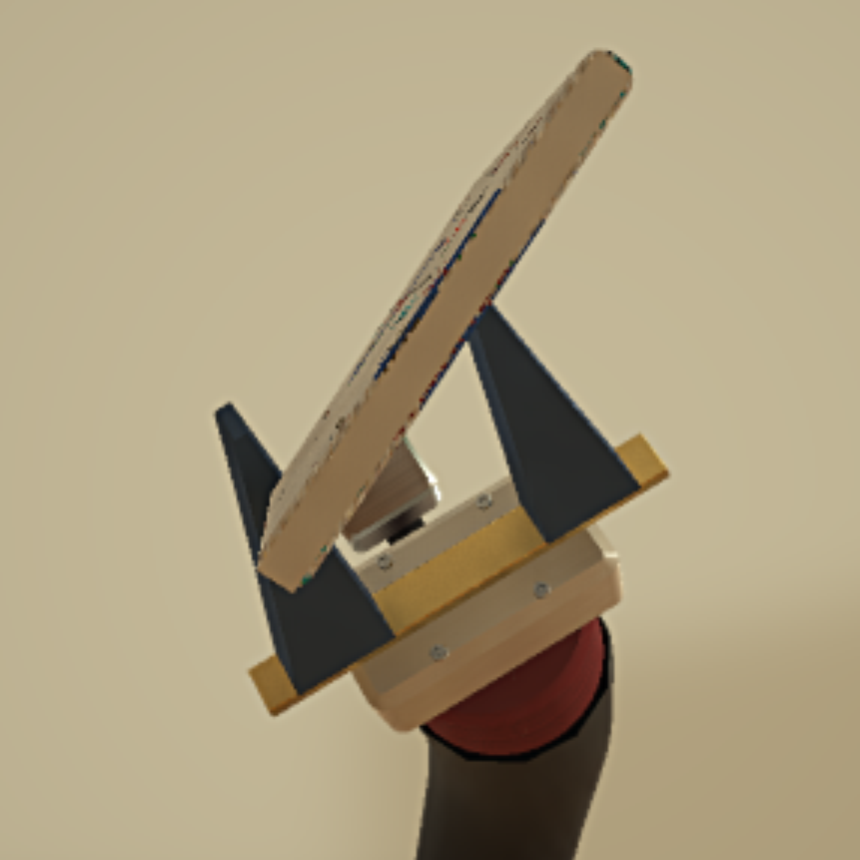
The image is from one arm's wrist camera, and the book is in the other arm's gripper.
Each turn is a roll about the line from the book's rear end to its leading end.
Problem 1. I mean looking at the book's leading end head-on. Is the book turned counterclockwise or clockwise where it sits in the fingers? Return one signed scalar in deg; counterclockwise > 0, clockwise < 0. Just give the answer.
26
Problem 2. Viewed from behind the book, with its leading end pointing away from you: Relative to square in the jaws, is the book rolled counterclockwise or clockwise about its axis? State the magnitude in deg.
26° clockwise
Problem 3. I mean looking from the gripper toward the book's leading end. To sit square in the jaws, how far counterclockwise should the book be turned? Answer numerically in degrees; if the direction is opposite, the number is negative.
26
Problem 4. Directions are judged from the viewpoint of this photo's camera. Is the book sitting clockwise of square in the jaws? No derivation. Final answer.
no
